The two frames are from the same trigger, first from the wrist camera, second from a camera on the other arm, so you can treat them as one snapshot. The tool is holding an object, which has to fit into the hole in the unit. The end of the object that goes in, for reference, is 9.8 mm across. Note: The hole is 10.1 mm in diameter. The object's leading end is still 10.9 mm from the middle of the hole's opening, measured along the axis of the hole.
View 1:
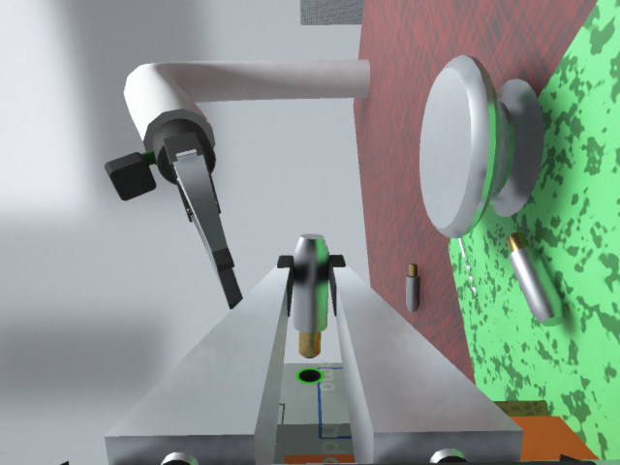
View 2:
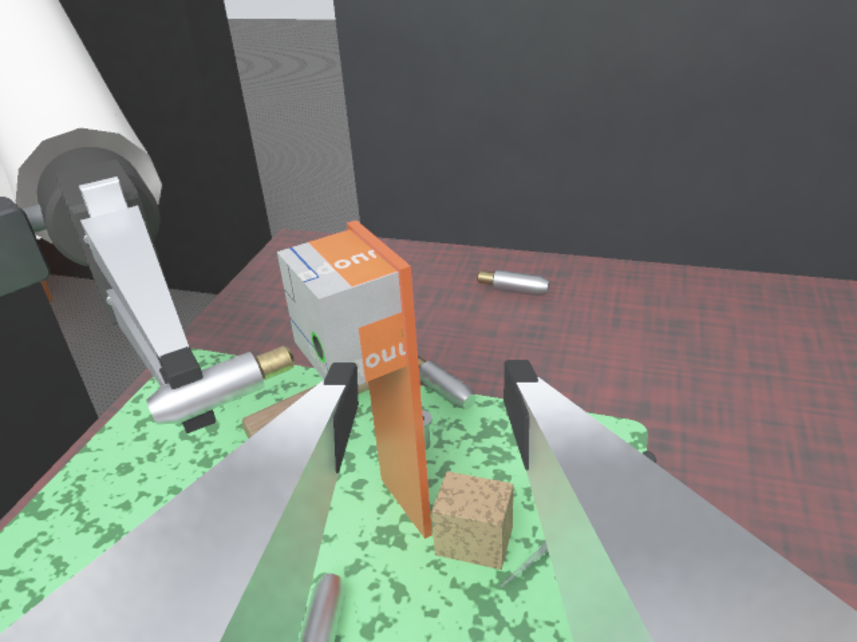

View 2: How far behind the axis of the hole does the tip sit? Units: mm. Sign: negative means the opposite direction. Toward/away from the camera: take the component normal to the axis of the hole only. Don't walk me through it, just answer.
0.6
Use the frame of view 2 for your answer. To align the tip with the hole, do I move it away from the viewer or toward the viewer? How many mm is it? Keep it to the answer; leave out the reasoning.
toward, 0.6 mm
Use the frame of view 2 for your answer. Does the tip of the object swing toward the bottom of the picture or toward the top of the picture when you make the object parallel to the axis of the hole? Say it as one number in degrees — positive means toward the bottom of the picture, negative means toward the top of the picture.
1.6
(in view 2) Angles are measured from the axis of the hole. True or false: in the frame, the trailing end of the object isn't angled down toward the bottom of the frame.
False
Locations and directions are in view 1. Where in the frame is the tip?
(309, 354)
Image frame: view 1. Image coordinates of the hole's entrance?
(309, 375)
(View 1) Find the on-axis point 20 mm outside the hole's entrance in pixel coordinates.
(309, 334)
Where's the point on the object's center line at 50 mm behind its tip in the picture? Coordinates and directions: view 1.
(311, 245)
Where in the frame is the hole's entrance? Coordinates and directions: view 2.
(318, 347)
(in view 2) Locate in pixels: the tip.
(291, 356)
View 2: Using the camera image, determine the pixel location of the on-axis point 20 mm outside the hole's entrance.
(269, 365)
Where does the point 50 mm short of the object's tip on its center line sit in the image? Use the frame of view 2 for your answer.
(161, 408)
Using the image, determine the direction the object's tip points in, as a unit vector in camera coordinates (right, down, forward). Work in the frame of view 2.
[0.86, -0.36, 0.37]
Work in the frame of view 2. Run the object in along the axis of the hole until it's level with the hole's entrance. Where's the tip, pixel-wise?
(317, 346)
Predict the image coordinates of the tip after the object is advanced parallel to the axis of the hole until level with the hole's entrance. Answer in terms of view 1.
(309, 376)
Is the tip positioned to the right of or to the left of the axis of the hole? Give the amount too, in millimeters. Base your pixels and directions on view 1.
left, 0.1 mm
